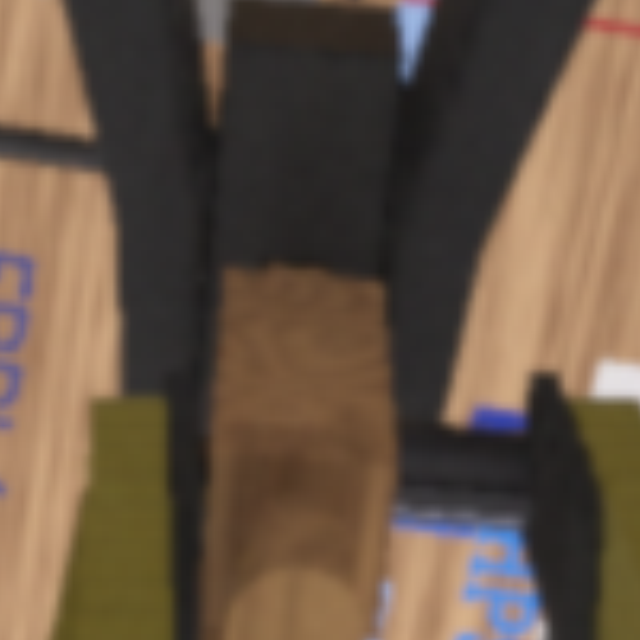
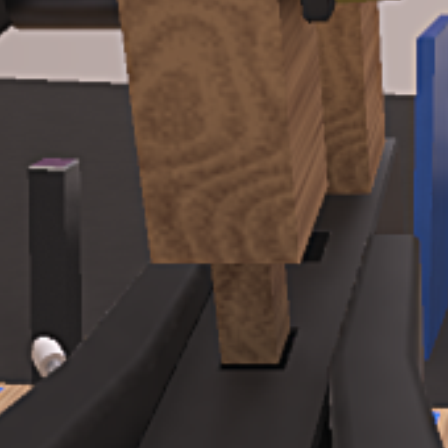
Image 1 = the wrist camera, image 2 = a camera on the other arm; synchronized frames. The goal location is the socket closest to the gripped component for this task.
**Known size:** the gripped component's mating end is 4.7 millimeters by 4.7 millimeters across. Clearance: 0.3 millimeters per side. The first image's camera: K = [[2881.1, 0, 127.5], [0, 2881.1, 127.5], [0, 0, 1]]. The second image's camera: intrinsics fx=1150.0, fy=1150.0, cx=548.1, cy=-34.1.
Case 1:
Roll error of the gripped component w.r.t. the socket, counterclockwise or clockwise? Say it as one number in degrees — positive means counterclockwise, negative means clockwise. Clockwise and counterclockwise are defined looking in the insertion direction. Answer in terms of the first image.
0
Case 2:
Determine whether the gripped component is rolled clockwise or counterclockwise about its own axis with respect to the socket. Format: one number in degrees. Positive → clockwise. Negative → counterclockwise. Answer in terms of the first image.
0
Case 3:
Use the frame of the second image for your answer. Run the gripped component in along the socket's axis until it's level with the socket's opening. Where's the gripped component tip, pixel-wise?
[257, 348]
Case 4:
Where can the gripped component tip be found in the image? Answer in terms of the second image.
[256, 346]
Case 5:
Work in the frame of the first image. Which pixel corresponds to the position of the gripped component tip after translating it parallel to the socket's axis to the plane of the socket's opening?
[296, 295]
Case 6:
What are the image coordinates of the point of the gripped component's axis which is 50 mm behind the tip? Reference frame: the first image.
[296, 574]
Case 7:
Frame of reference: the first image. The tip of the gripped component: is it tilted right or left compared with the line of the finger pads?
Right
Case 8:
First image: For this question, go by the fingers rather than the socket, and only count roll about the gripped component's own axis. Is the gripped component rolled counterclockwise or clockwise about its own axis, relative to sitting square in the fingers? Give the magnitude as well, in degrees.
Clockwise, 4°
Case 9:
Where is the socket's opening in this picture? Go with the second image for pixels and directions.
[259, 347]
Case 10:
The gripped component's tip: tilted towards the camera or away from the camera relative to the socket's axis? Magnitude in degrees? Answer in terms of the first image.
0°
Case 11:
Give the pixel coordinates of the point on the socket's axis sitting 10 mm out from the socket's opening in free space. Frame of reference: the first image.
[294, 341]
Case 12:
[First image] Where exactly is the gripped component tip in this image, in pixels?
[296, 296]
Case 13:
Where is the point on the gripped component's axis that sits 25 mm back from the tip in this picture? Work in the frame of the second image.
[230, 76]
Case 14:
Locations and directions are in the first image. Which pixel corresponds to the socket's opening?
[294, 296]
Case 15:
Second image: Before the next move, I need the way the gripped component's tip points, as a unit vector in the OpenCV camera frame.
[0.00, 0.95, 0.32]
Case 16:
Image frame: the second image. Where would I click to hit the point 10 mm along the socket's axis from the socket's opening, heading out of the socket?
[249, 245]
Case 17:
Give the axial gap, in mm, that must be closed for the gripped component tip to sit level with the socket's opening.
0 mm
